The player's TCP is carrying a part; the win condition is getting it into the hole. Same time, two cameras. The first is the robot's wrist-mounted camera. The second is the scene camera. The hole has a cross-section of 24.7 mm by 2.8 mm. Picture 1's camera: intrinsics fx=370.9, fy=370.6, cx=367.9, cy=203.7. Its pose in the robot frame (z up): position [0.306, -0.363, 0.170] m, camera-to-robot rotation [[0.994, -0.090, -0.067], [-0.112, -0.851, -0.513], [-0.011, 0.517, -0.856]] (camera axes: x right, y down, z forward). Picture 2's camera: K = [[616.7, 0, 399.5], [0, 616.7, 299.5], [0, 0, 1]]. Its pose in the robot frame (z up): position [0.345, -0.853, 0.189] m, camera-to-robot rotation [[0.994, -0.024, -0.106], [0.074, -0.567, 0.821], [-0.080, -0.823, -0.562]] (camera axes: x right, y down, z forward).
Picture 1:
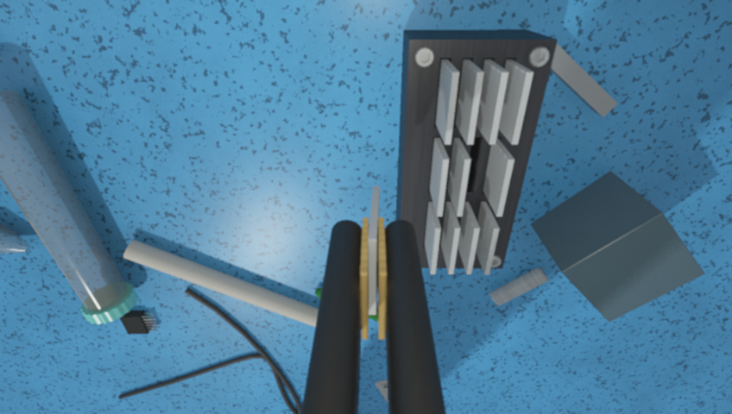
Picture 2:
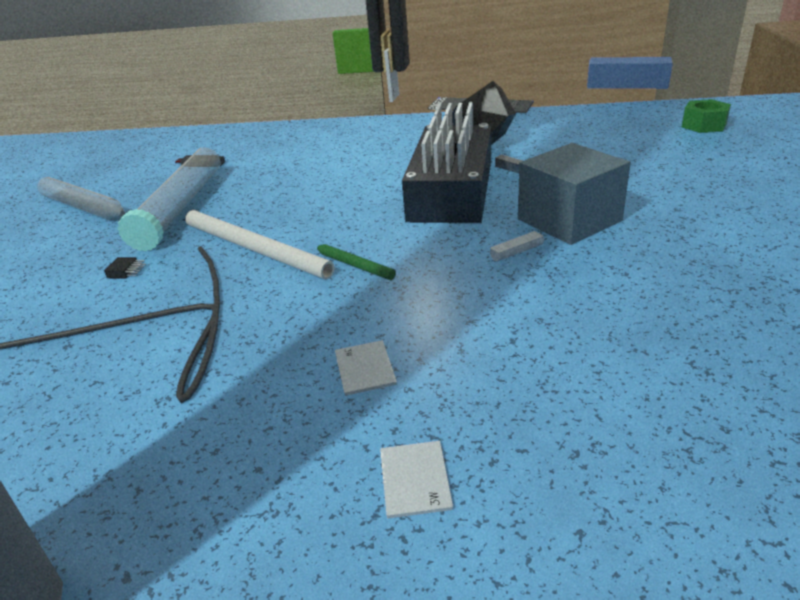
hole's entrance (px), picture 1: (472, 166)
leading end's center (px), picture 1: (376, 218)
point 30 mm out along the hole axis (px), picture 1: (492, 204)
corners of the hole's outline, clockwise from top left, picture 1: (473, 138), (480, 138), (471, 192), (465, 192)
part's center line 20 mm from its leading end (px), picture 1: (374, 253)
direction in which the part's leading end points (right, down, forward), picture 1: [0.05, -0.45, 0.89]
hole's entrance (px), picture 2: (455, 148)
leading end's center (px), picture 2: (394, 98)
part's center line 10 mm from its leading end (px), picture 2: (393, 82)
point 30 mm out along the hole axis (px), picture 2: (453, 105)
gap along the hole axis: 36.7 mm
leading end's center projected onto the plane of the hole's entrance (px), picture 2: (399, 149)
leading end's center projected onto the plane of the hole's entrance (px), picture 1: (375, 170)
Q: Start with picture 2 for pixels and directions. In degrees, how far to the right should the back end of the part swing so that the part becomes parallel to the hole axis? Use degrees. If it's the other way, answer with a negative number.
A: 1
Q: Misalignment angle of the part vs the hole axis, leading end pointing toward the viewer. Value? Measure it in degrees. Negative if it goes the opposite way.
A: 5
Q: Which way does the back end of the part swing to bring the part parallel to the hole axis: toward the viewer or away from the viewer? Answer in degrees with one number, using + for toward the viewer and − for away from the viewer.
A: 5
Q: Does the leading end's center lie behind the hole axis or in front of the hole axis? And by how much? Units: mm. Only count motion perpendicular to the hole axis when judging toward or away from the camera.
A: behind, 5.0 mm
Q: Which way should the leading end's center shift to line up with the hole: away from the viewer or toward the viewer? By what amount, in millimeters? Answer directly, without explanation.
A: toward, 5.0 mm
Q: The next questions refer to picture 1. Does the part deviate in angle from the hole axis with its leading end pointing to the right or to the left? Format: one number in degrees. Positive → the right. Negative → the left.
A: 1
